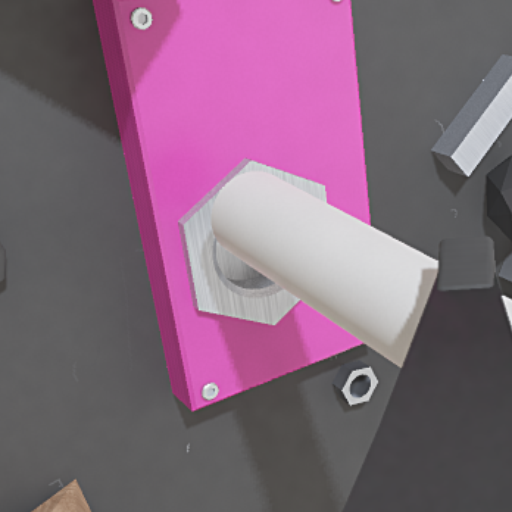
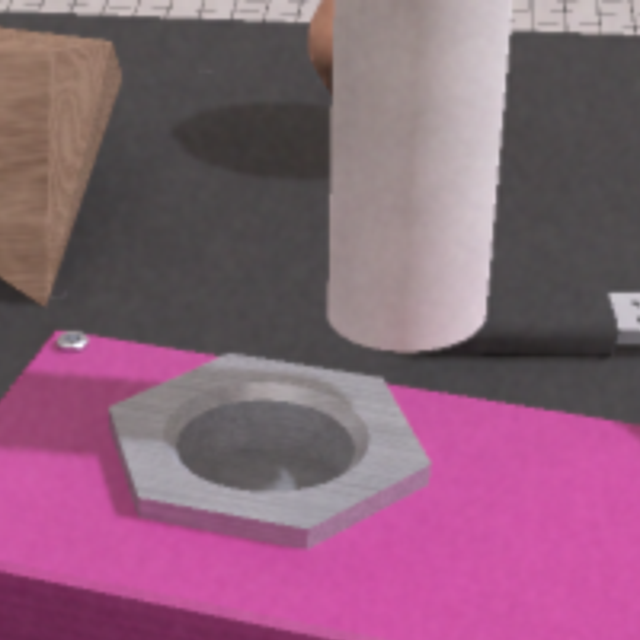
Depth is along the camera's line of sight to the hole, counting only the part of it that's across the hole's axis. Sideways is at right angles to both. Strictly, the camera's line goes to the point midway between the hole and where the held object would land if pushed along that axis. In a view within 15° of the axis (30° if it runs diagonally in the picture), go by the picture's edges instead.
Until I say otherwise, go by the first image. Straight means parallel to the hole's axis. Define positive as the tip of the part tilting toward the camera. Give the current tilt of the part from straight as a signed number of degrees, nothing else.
2
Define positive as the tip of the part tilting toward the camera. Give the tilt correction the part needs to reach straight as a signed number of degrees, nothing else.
-2
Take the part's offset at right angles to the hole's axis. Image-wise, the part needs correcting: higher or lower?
Lower
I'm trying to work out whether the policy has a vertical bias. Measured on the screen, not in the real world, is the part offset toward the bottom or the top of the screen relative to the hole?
Top
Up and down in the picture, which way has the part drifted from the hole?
Up
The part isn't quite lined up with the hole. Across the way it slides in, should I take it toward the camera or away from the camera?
away
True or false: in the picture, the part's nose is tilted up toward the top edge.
True
